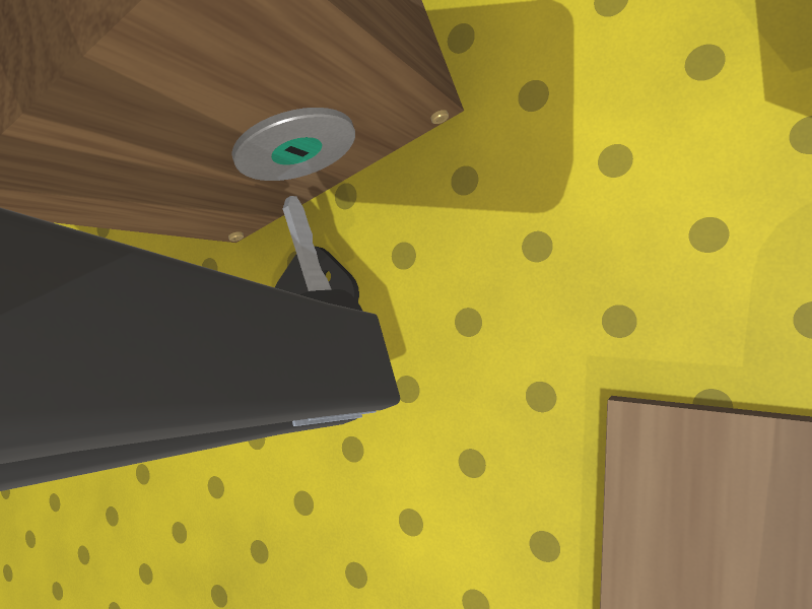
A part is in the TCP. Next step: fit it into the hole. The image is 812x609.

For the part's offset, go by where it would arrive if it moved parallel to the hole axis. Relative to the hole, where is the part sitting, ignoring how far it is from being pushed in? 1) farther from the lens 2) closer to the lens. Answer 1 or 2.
1
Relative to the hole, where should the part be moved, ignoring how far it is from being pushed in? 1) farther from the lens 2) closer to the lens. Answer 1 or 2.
2
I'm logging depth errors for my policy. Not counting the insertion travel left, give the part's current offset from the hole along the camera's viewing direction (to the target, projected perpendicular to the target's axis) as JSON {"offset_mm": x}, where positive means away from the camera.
{"offset_mm": 3}
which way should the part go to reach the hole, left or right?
right
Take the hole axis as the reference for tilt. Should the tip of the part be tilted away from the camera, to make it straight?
Yes
